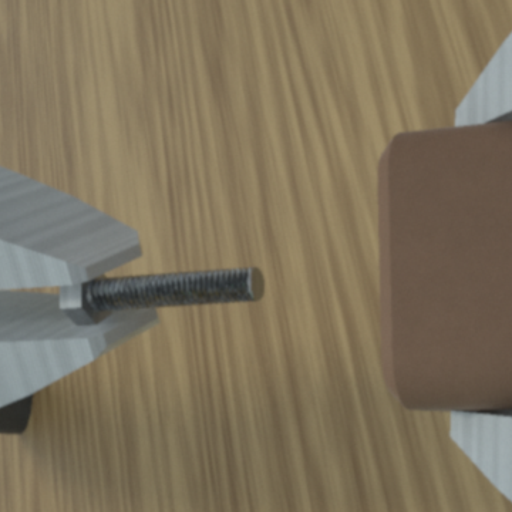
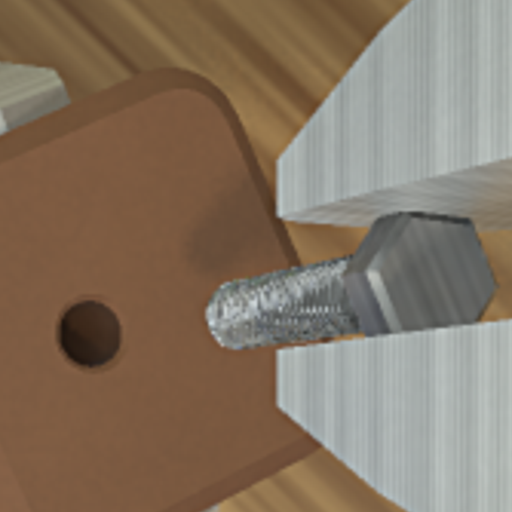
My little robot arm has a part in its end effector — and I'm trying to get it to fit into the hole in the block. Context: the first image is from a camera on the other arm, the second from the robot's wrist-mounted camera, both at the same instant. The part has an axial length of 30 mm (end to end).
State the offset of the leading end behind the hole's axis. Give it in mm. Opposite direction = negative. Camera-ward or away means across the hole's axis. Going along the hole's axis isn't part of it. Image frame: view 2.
2.8
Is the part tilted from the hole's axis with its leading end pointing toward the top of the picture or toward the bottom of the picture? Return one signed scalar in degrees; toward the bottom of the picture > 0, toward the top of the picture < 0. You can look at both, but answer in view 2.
0
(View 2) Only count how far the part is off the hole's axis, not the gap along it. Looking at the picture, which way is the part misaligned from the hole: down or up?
Down
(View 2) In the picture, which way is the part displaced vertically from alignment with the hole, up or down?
Down
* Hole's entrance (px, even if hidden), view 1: [406, 280]
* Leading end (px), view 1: [257, 283]
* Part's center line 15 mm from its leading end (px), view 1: [162, 290]
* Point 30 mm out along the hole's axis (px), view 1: [201, 294]
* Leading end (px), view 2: [236, 315]
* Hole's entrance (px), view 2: [92, 333]
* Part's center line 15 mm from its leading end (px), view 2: [328, 299]
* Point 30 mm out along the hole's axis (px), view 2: [242, 305]
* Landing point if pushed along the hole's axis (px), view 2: [126, 335]
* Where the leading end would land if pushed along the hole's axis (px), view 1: [411, 273]
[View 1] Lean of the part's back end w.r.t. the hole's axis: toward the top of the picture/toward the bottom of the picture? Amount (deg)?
0 deg
